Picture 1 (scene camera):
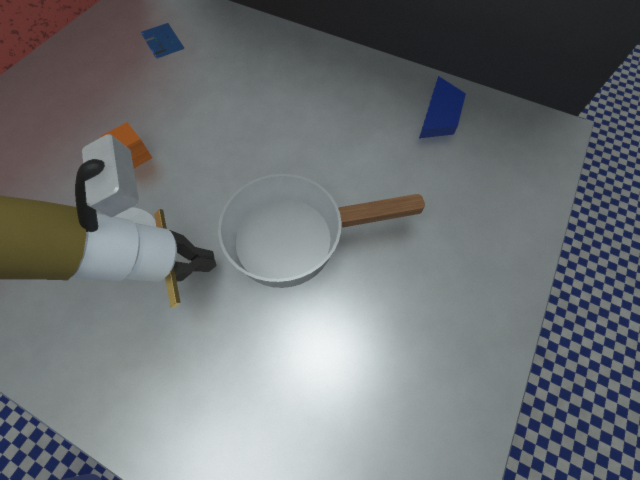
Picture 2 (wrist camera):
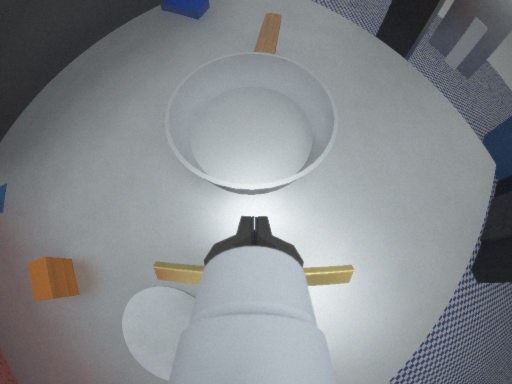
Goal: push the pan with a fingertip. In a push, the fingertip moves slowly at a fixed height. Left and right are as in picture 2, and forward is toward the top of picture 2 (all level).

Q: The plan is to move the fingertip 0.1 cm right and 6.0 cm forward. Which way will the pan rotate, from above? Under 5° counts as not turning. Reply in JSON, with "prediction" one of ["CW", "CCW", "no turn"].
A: {"prediction": "no turn"}

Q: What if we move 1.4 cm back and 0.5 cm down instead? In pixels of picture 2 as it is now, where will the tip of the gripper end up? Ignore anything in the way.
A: [254, 242]

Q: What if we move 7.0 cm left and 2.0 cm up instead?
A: [162, 219]

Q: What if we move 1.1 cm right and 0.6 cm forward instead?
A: [267, 218]

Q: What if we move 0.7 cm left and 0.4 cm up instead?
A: [245, 224]
